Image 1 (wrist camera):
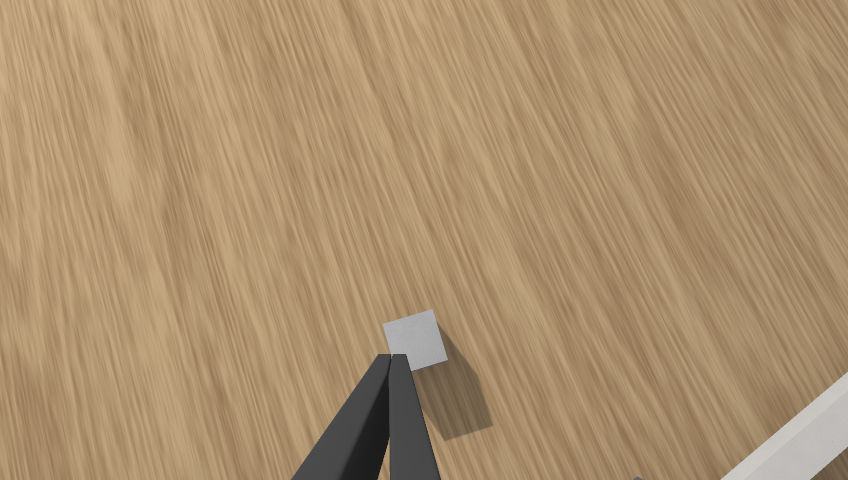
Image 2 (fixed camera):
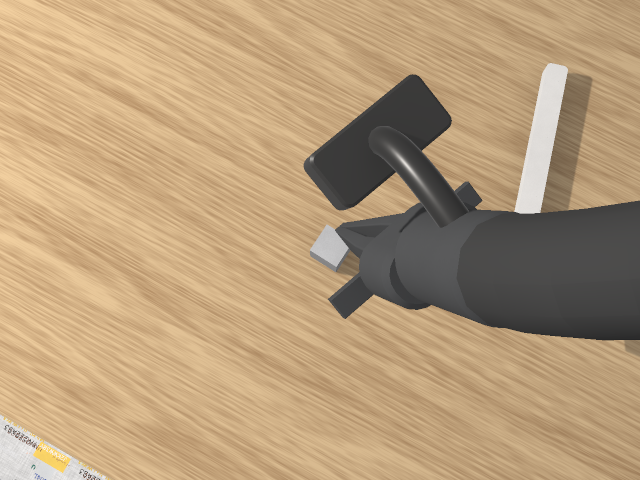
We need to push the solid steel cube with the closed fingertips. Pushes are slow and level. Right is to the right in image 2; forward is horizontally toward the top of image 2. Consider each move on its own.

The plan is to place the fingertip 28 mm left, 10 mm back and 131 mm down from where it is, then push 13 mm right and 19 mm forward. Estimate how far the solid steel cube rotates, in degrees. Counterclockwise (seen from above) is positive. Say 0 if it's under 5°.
0

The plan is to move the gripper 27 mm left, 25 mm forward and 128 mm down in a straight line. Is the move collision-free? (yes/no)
no

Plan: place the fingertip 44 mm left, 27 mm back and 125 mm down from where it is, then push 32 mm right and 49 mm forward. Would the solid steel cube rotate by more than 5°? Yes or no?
Yes
